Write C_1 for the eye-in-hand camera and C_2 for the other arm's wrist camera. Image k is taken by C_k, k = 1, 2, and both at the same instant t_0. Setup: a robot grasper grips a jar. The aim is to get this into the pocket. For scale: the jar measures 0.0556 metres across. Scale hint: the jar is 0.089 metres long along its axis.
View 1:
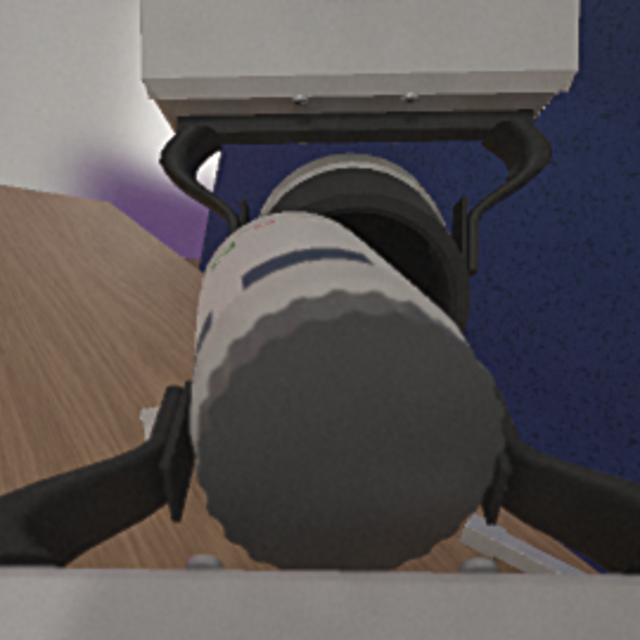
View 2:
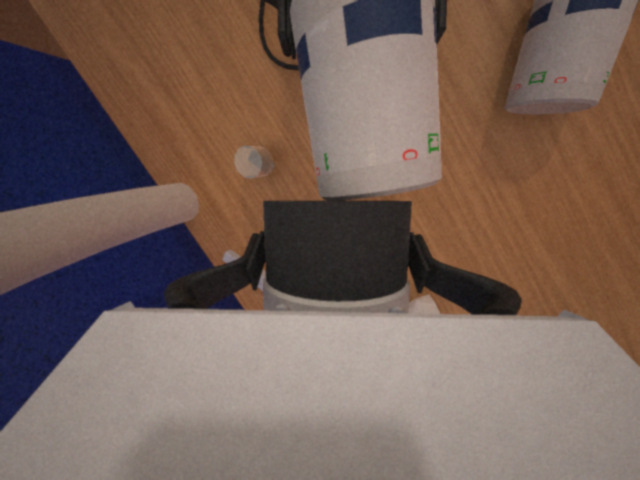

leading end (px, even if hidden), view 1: (291, 305)
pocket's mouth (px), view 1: (354, 310)
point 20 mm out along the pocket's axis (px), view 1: (358, 338)
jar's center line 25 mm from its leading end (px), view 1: (302, 333)
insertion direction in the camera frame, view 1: [0.03, -0.52, 0.85]
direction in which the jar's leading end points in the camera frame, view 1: [-0.13, -0.43, 0.89]
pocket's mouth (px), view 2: (336, 200)
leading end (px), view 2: (377, 190)
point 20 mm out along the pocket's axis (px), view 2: (336, 159)
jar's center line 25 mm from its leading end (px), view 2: (371, 135)
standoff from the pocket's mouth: 4.9 mm
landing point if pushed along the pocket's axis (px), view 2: (377, 200)
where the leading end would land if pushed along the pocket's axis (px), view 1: (291, 299)
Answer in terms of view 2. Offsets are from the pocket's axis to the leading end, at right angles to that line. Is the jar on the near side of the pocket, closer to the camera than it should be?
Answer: Yes
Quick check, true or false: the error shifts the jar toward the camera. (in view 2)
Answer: True
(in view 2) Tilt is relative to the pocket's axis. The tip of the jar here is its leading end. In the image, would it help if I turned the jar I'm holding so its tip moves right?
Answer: No
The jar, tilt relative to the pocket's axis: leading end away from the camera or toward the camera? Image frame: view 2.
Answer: away
